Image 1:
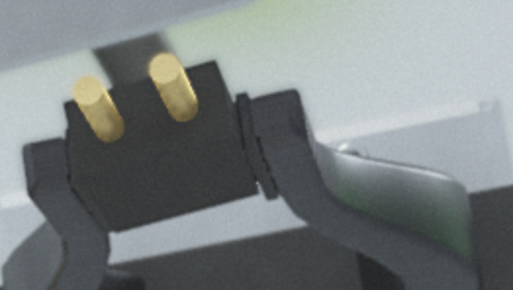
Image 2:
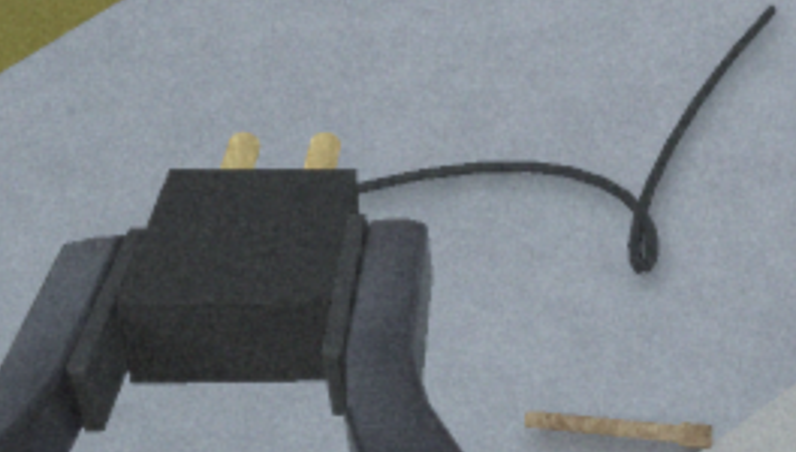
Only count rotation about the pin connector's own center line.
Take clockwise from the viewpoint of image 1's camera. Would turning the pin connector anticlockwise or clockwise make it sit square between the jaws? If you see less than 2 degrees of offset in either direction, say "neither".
clockwise
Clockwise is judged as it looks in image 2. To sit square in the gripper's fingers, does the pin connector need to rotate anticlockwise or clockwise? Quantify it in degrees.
4.3 degrees anticlockwise
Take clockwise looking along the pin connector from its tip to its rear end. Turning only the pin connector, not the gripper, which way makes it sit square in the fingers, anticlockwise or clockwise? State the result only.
clockwise
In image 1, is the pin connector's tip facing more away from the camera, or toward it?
toward
